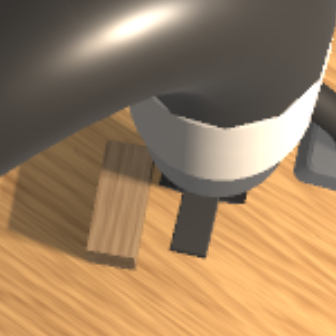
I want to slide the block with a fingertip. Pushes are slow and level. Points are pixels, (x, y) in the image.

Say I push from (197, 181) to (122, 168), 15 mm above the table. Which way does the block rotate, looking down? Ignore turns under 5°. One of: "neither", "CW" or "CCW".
CCW
